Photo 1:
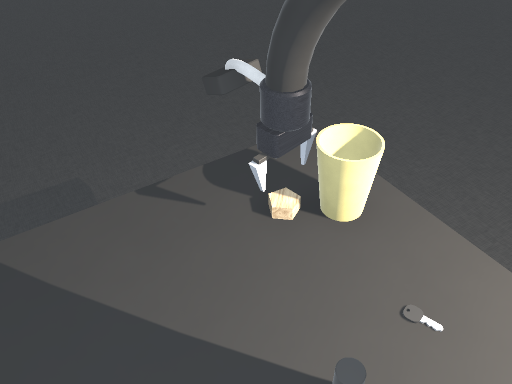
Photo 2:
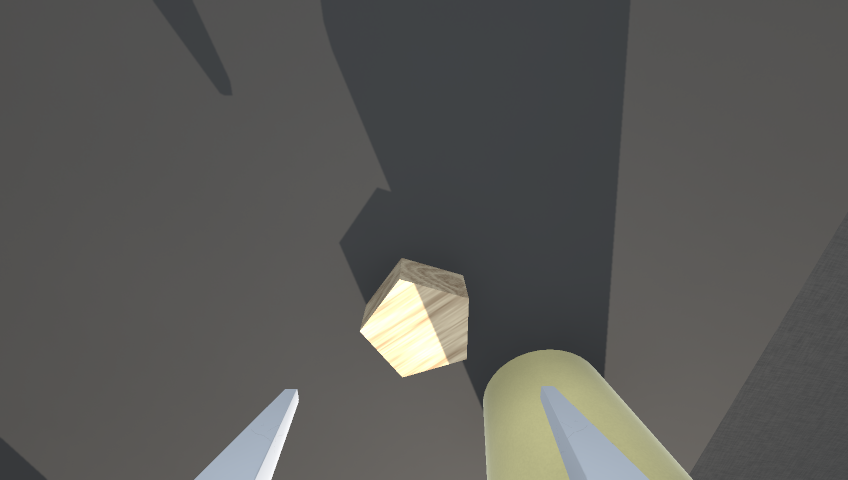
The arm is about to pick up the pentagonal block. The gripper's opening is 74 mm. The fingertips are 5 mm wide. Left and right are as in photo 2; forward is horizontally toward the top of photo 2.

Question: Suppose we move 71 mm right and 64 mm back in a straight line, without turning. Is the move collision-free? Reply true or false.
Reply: false
